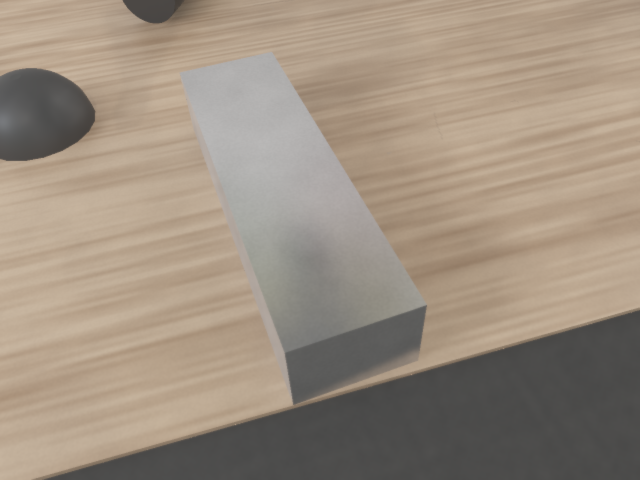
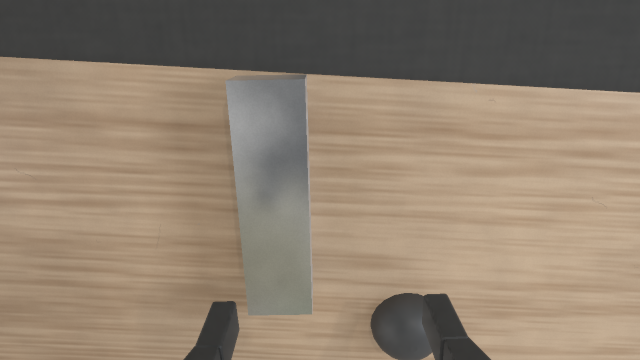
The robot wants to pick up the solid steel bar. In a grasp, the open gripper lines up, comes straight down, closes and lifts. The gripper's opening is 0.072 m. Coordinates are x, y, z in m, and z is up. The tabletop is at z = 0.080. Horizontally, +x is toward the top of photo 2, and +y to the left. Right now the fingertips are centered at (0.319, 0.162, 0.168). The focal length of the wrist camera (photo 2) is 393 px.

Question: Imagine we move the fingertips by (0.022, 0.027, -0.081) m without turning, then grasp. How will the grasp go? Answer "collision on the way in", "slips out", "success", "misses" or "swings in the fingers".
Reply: success
